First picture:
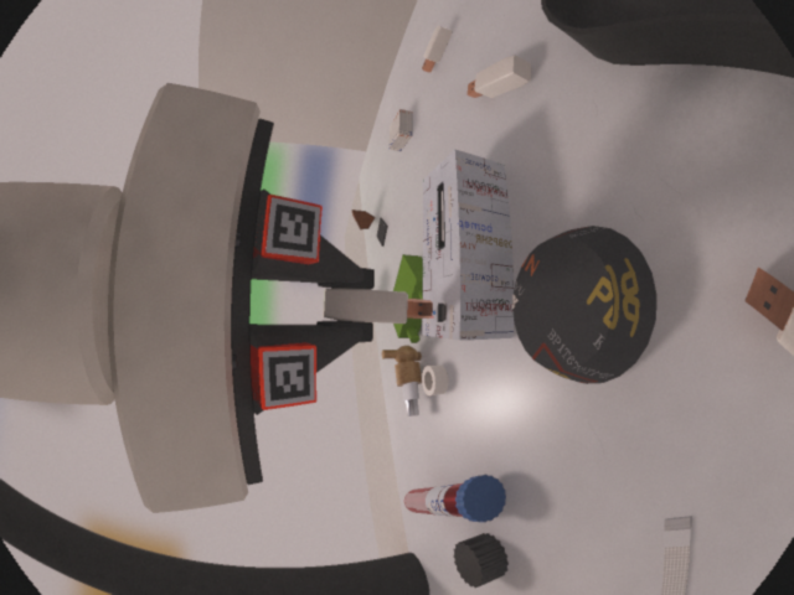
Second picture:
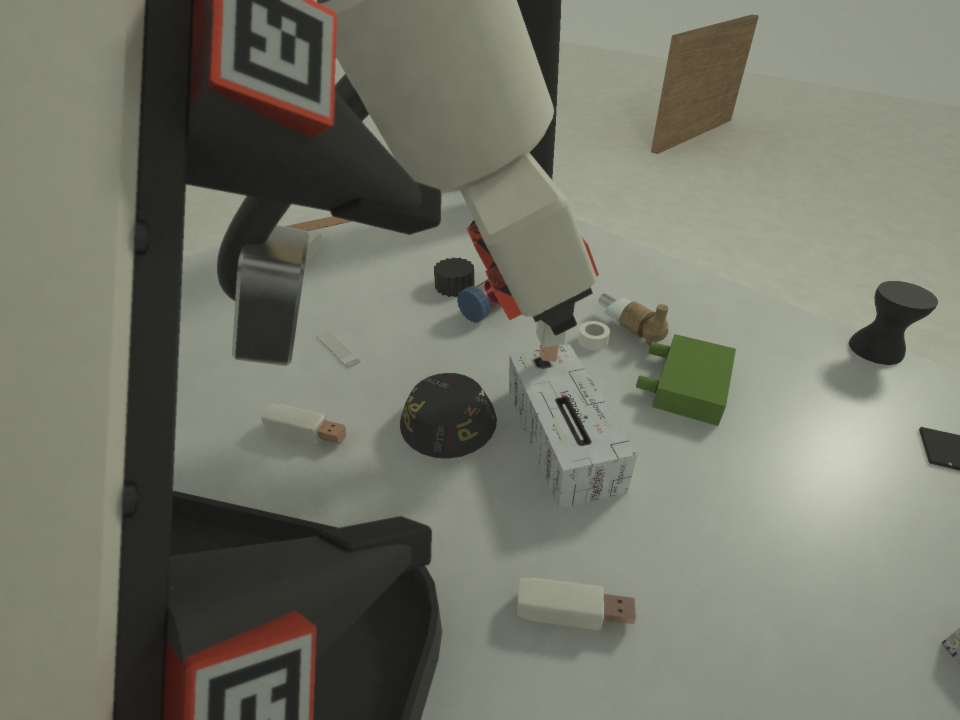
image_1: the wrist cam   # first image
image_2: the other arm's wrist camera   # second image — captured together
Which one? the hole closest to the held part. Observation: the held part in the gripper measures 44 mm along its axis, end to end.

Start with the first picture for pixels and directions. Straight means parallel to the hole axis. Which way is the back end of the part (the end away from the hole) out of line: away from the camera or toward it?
Away from the camera
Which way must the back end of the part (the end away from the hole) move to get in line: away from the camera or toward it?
Toward it
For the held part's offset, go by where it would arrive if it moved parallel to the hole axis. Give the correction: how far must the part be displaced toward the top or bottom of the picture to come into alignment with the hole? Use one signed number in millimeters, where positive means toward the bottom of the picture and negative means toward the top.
+1.3 mm
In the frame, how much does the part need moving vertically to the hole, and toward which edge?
1.3 mm, toward the bottom edge
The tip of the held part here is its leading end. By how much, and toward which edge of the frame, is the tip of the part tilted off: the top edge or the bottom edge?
2° toward the bottom edge
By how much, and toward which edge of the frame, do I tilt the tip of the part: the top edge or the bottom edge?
2° toward the top edge
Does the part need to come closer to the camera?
Yes.
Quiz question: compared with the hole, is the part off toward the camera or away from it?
Away from it
